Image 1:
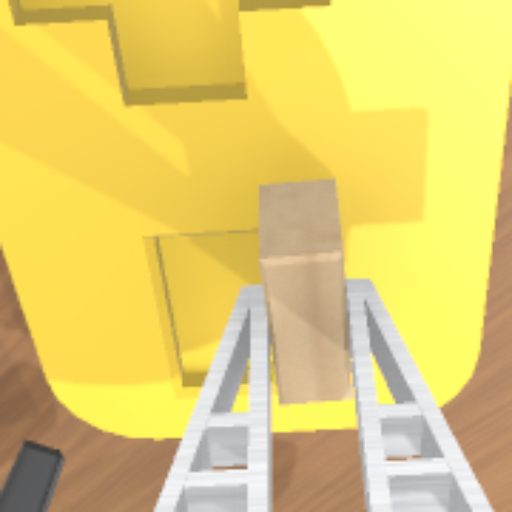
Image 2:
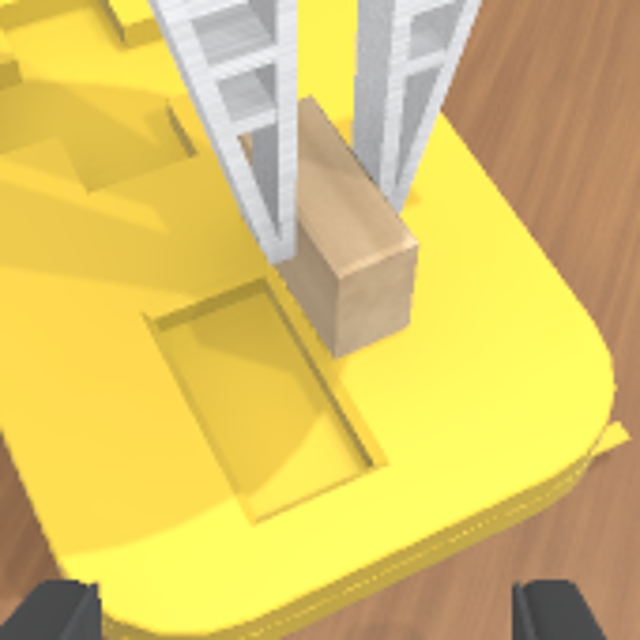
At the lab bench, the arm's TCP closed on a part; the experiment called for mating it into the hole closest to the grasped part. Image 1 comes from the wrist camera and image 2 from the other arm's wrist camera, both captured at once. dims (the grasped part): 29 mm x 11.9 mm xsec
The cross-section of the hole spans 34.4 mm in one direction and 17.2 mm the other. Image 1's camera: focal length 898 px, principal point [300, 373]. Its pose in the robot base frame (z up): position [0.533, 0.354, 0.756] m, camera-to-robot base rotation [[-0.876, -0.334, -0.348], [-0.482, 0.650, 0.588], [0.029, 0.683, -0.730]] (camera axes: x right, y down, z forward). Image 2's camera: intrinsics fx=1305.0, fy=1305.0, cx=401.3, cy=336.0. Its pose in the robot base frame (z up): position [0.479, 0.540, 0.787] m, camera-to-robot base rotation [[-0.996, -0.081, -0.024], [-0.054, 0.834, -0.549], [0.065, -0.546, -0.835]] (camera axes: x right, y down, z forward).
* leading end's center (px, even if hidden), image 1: [304, 255]
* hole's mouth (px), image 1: [217, 321]
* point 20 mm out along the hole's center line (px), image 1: [212, 401]
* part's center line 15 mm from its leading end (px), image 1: [307, 312]
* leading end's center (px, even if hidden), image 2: [322, 271]
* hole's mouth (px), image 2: [260, 384]
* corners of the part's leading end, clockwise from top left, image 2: [247, 218], [308, 193], [401, 327], [337, 357]
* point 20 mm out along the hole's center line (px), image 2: [256, 300]
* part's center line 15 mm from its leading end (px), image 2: [324, 206]
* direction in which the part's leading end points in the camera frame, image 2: [-0.06, 0.55, 0.84]
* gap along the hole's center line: 0.2 mm
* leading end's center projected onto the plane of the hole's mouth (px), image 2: [322, 272]
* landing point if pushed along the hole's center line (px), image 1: [304, 254]

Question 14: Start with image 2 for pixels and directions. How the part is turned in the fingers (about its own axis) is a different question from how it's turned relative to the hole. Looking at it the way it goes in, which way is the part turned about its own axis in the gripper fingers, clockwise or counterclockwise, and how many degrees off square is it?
2° counterclockwise

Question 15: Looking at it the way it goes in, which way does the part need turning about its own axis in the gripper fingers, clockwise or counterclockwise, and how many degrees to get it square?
2° clockwise

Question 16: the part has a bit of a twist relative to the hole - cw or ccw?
ccw

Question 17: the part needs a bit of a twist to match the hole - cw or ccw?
cw

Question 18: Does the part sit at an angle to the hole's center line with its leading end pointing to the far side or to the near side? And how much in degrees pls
0°

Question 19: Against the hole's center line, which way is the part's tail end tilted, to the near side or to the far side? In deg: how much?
0°

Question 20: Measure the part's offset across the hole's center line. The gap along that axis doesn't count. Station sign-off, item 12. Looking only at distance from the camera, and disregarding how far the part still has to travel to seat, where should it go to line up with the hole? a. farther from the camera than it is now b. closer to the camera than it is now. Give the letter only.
b

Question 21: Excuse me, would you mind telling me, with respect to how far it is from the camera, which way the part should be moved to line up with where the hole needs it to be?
Nearer the camera
